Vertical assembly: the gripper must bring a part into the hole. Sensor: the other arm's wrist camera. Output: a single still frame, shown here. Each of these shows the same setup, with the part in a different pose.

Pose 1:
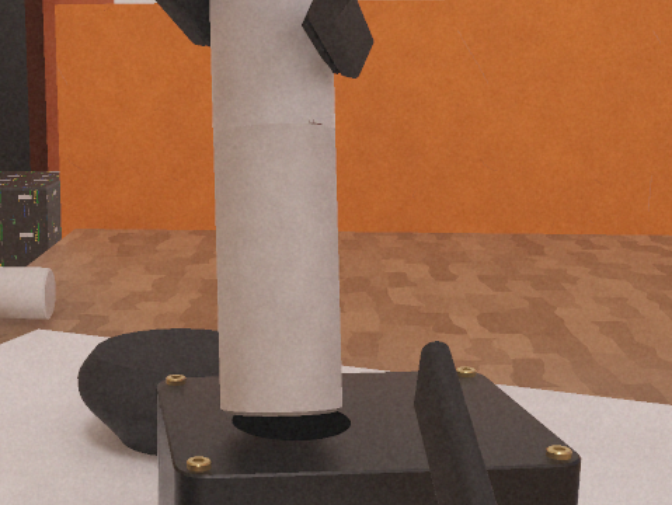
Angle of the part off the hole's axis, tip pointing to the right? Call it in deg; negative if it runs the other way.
2

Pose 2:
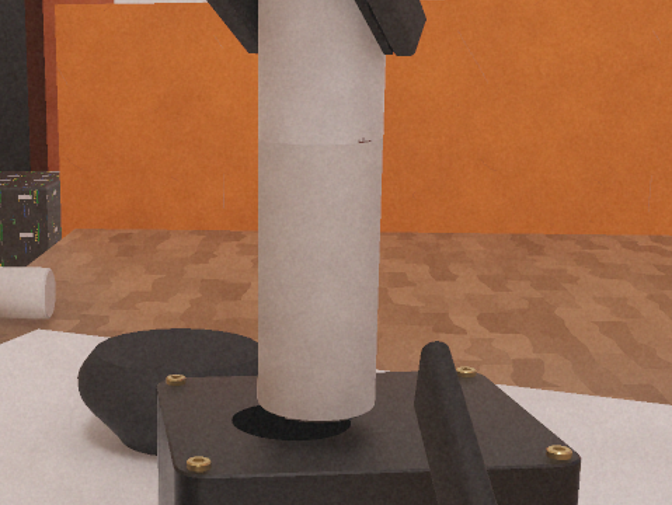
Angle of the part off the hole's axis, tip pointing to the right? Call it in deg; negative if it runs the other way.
0

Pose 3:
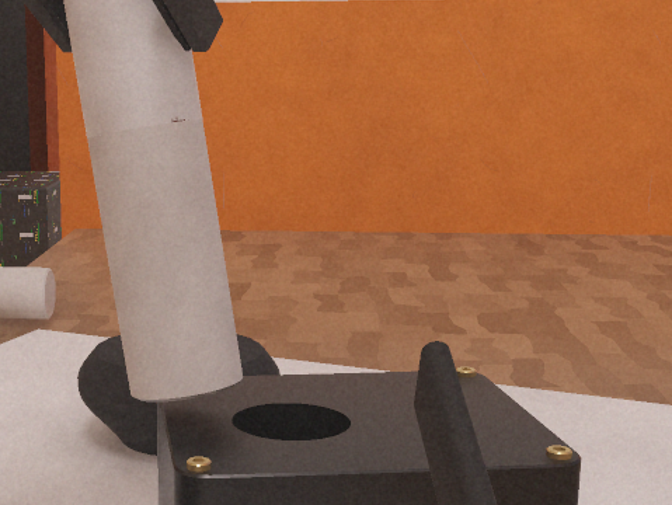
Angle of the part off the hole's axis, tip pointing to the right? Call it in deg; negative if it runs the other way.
9

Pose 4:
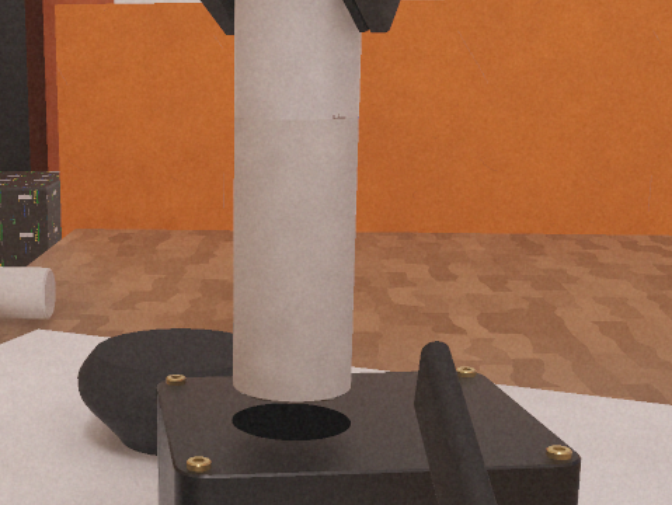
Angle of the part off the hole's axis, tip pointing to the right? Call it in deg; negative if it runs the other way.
0

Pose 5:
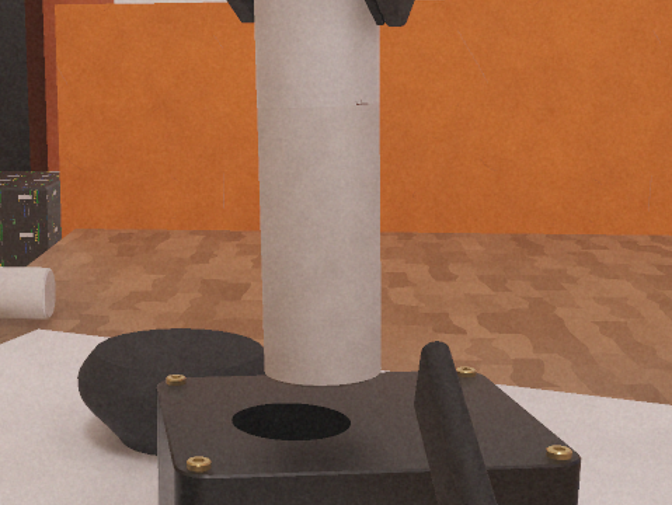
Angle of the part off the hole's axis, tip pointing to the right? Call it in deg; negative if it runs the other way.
2

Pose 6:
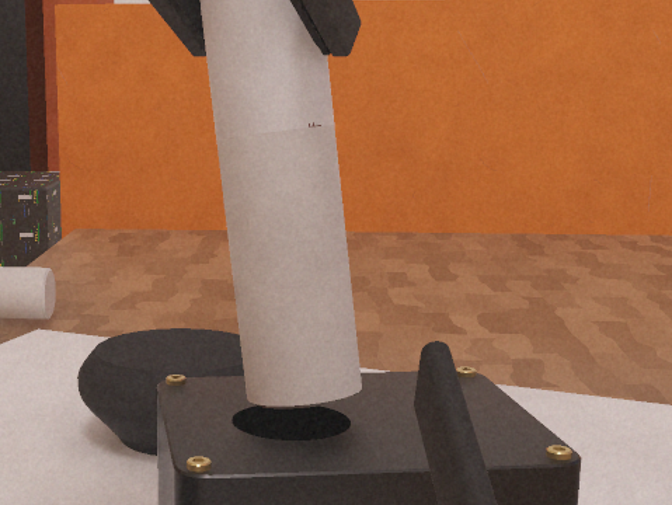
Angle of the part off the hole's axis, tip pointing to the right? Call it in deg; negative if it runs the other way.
7

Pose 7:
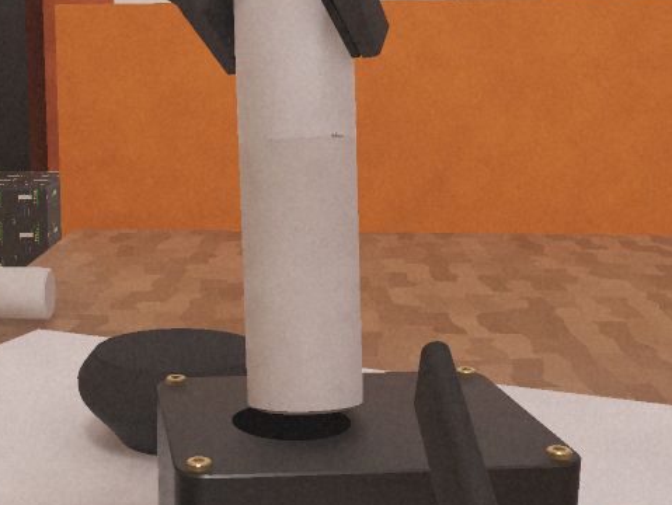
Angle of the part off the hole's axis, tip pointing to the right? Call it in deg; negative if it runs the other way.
3

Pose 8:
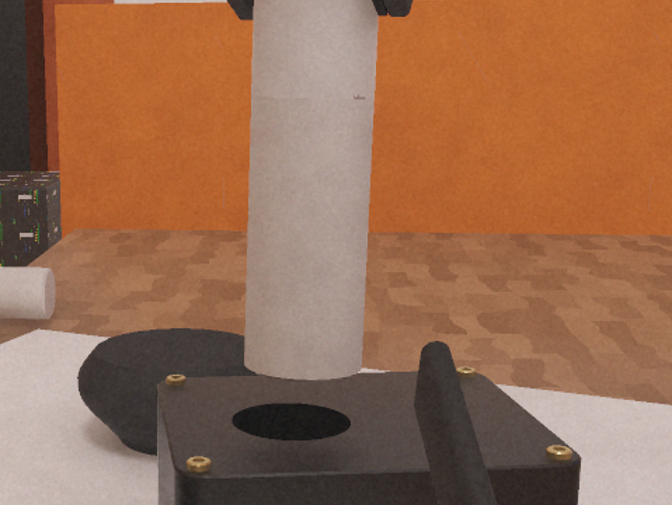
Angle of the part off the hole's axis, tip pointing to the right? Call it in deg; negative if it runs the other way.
-1
